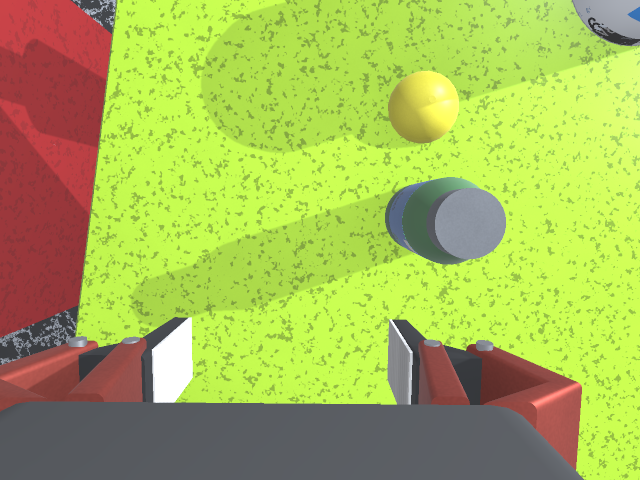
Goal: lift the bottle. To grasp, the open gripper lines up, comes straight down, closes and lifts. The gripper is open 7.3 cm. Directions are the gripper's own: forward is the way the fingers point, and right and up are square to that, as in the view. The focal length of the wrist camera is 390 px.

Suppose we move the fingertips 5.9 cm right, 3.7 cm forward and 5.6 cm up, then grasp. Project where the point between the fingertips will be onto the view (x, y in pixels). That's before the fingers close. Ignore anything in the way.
(426, 200)

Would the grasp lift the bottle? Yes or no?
Yes

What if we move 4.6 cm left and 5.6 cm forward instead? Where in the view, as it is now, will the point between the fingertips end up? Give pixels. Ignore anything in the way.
(209, 308)

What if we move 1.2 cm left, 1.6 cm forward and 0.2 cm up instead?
(263, 329)
